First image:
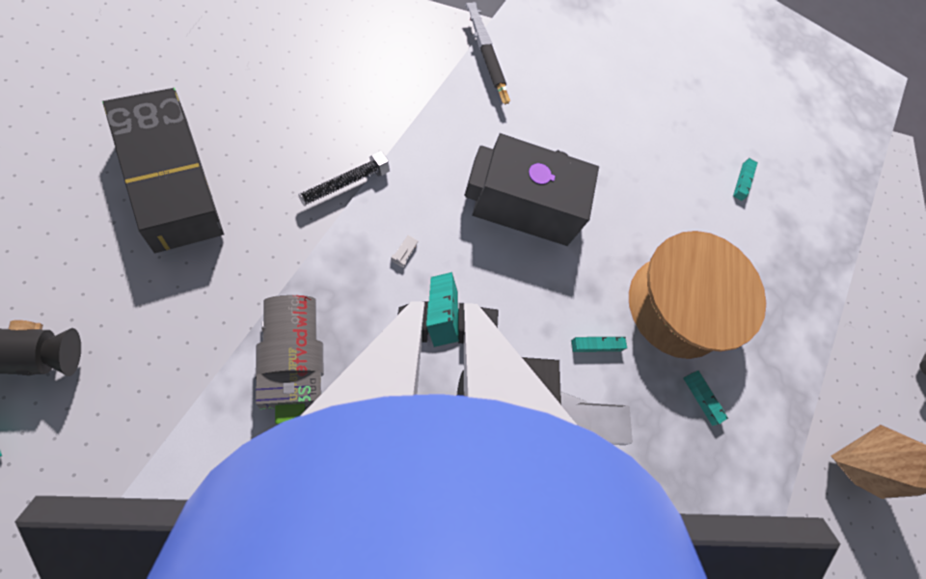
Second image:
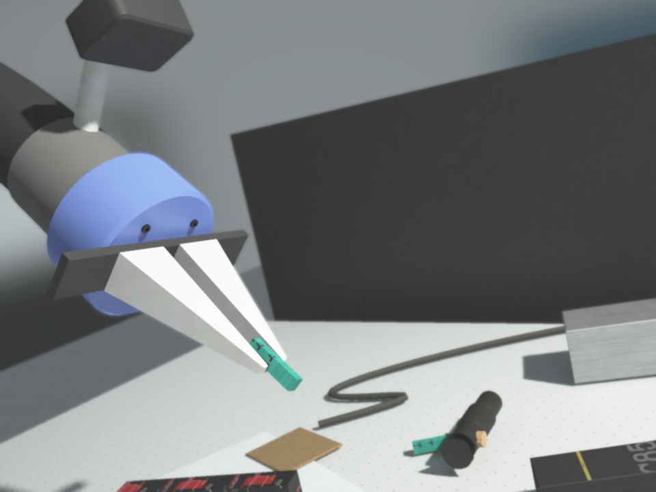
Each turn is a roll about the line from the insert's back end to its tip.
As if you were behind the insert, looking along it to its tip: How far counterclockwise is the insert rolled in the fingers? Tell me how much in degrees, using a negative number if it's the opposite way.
17
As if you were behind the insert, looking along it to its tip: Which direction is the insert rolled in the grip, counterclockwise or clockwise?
counterclockwise
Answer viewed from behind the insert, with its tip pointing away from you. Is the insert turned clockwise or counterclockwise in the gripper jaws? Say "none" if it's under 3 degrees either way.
counterclockwise
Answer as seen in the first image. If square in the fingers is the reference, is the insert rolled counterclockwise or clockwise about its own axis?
counterclockwise
